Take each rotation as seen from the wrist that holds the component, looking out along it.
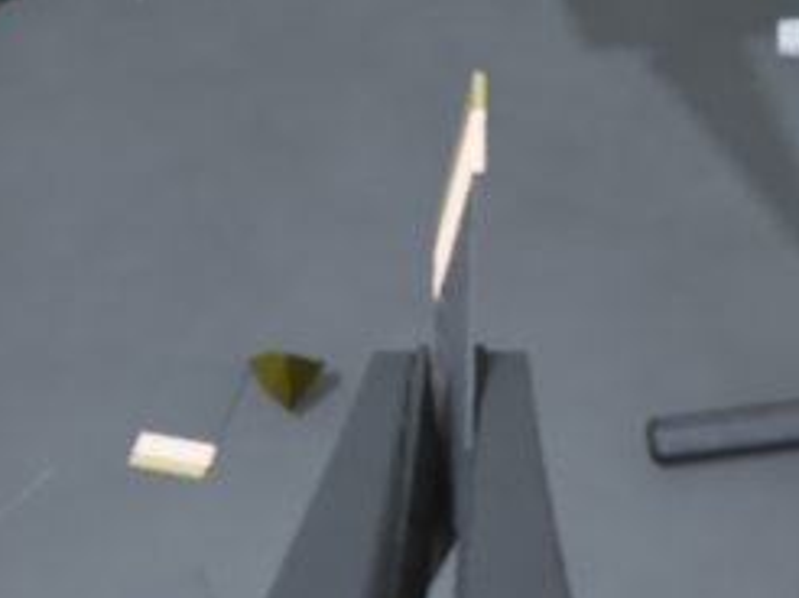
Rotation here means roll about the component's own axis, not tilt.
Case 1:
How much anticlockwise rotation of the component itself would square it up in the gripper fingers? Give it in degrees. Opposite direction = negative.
+14
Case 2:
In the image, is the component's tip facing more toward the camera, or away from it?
Away
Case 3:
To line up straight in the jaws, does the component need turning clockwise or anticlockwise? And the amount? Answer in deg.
Anticlockwise, 14°
